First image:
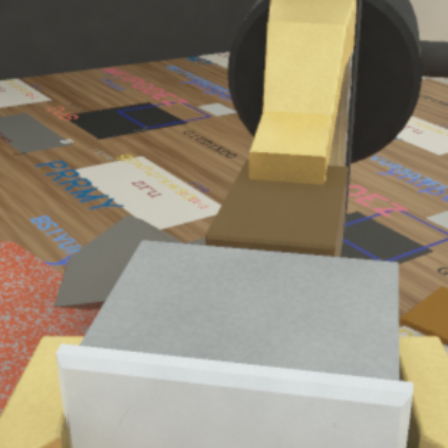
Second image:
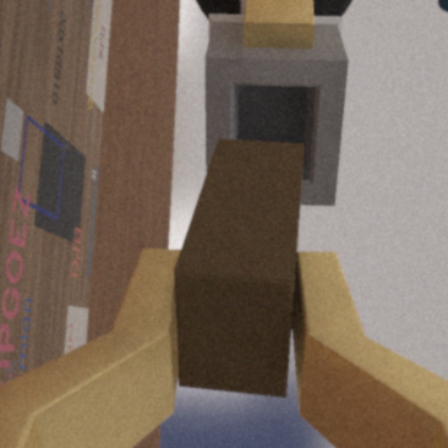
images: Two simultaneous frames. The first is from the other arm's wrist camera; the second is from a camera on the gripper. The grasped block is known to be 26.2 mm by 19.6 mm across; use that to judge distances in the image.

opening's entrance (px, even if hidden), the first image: (265, 340)
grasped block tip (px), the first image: (267, 285)
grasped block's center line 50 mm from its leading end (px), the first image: (295, 198)
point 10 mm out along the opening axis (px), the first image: (273, 309)
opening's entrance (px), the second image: (273, 135)
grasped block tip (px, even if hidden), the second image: (259, 189)
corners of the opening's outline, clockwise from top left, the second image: (234, 86), (316, 88), (309, 181), (233, 179)
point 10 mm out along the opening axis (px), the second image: (273, 153)
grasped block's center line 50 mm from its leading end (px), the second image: (232, 336)
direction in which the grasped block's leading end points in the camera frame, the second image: [0.13, -0.46, 0.88]
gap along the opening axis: 23.3 mm
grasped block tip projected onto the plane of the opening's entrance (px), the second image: (260, 145)
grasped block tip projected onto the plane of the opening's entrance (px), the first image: (248, 353)

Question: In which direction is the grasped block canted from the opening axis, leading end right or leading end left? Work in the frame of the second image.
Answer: right

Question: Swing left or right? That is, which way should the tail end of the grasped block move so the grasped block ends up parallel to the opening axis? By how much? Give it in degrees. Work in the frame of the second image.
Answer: right, 5°

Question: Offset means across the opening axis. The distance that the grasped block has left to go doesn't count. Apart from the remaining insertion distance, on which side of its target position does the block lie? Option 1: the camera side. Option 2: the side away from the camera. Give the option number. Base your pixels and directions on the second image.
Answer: 2

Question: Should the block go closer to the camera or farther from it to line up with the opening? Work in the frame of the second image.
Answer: Closer

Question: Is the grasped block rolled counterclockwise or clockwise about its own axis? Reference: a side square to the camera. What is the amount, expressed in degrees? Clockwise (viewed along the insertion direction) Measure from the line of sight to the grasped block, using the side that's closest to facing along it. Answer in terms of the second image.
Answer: counterclockwise, 7°

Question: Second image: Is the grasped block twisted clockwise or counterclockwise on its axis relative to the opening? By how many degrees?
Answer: 0°

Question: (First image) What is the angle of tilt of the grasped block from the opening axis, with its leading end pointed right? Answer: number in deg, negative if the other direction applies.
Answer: -1

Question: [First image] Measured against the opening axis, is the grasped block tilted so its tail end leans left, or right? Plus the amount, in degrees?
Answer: right, 1°
